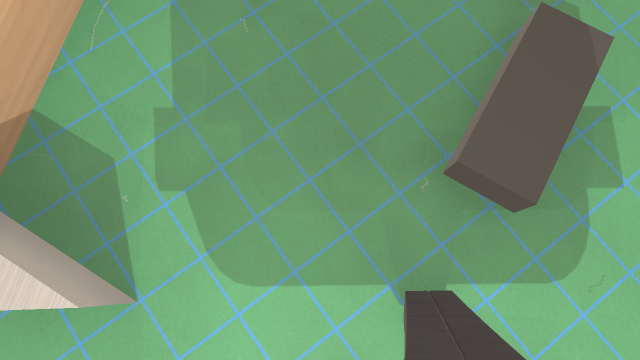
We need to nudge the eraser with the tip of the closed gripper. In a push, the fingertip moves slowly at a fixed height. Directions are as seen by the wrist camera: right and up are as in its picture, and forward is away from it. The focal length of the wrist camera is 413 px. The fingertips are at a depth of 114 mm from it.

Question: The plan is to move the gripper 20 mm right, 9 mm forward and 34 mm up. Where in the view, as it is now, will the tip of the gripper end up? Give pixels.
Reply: (487, 178)

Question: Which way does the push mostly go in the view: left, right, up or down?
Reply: up

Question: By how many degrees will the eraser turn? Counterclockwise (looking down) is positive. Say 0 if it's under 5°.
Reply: 0

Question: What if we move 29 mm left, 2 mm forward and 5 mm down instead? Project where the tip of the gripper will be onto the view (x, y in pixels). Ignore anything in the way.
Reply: (323, 317)
